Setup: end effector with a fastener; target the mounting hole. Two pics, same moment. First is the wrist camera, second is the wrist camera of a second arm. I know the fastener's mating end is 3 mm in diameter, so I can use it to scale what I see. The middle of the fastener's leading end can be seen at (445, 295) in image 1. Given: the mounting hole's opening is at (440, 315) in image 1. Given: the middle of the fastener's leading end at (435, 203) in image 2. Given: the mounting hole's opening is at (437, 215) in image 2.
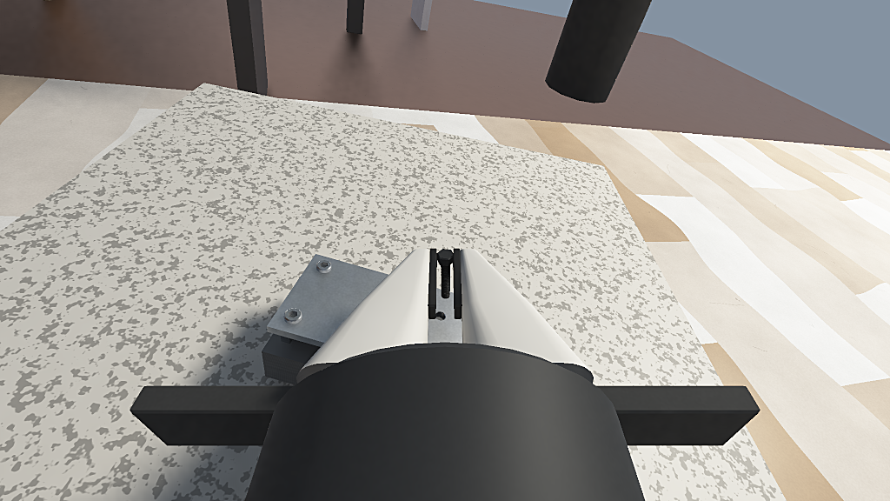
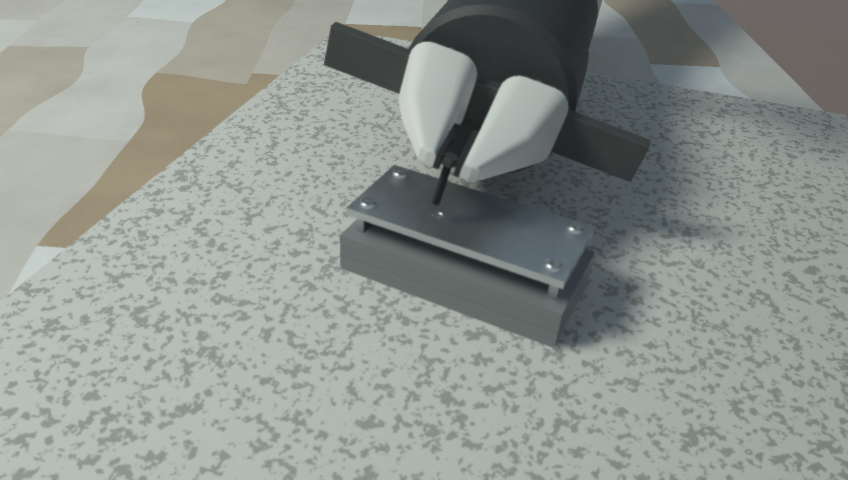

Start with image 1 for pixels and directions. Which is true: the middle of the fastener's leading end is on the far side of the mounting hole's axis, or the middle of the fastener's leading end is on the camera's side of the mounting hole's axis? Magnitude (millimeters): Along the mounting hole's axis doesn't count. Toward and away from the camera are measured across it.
3.1 mm to the far side
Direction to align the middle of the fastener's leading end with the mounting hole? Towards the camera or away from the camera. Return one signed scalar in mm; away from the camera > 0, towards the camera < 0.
-3.1
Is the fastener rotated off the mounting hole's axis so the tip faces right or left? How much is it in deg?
11.4° right
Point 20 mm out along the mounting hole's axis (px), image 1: (453, 274)
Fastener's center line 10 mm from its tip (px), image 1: (445, 274)
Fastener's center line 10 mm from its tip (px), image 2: (443, 178)
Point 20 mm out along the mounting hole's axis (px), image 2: (441, 164)
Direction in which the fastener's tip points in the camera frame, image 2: [-0.25, 0.75, 0.61]
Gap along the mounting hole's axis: 6.9 mm
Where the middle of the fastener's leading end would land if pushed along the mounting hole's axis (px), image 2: (434, 220)
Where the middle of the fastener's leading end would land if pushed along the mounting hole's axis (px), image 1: (441, 309)
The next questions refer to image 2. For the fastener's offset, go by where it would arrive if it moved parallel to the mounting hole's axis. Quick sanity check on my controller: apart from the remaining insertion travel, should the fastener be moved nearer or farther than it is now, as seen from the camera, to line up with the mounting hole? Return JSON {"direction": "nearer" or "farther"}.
{"direction": "farther"}
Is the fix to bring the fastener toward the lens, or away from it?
Away from the lens, 2.9 mm.
